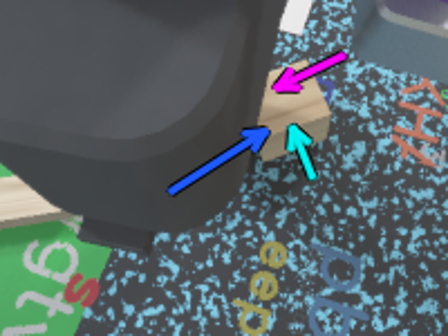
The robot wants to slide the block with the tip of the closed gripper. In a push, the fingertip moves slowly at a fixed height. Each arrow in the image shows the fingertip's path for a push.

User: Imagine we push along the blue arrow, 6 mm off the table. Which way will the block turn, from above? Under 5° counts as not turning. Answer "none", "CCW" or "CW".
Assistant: none
